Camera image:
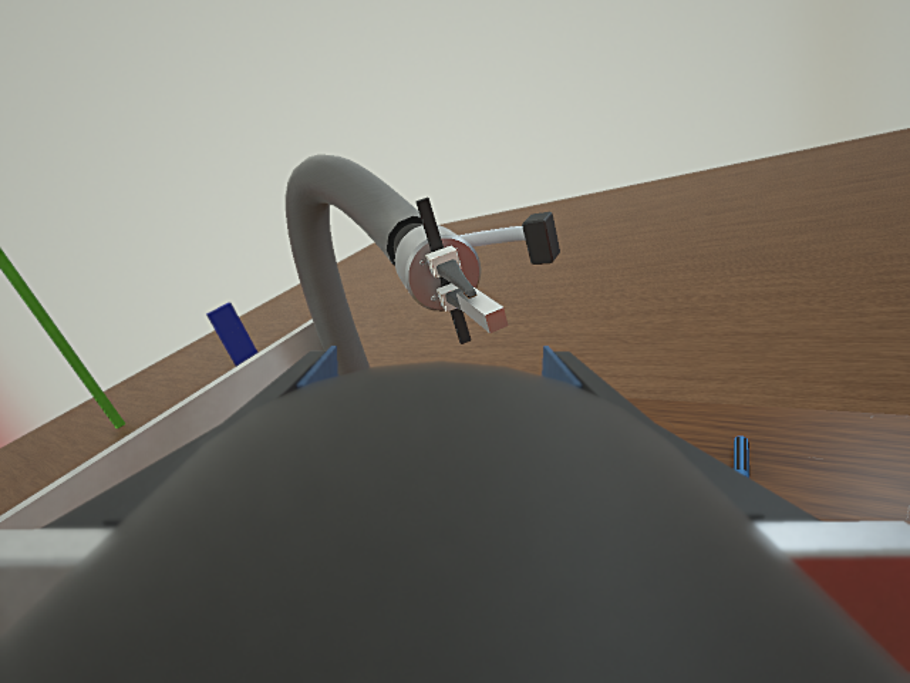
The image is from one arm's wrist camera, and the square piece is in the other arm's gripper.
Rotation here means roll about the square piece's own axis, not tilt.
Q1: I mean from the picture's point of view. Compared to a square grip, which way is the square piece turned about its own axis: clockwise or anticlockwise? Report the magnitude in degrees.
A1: 0 deg
